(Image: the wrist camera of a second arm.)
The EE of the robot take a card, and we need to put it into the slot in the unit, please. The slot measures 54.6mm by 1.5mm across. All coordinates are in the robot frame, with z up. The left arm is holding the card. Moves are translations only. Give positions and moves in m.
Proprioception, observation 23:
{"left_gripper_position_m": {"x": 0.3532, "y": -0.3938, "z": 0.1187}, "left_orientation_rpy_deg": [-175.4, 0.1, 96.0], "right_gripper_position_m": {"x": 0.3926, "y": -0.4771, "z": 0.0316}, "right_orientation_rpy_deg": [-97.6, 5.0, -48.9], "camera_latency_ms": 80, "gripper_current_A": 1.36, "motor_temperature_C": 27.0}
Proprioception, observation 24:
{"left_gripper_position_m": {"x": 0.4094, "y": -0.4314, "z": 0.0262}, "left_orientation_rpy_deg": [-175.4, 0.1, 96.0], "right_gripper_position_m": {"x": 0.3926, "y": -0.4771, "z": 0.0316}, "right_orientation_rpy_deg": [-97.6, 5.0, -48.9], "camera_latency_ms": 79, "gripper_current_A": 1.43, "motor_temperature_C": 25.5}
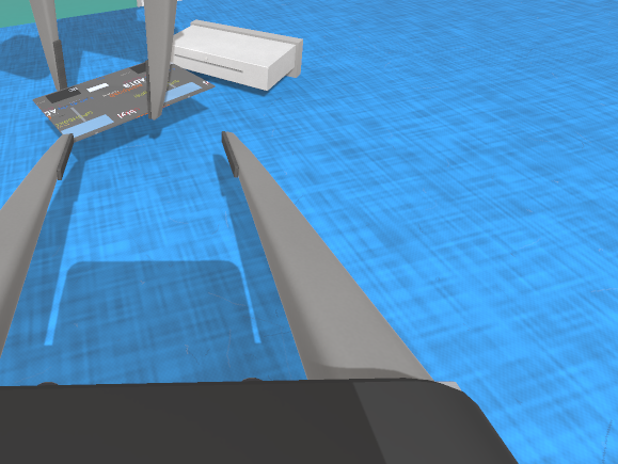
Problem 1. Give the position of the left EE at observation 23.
{"x": 0.3532, "y": -0.3938, "z": 0.1187}
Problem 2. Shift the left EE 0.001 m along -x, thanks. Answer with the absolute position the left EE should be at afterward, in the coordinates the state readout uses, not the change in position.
{"x": 0.4084, "y": -0.4314, "z": 0.0262}
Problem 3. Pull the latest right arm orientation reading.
[-97.6, 5.0, -48.9]
